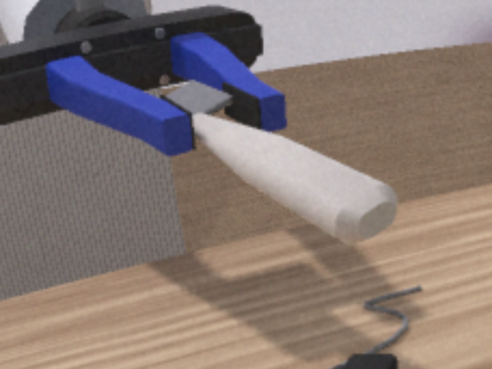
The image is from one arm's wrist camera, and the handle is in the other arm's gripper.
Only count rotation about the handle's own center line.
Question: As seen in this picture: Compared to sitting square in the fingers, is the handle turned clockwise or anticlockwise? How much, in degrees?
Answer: Anticlockwise, 18°
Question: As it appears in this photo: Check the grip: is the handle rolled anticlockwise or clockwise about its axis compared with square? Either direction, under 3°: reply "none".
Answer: Anticlockwise
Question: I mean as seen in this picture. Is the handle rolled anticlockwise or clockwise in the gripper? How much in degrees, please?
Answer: Anticlockwise, 18°
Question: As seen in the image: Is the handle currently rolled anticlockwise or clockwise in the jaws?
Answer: Anticlockwise
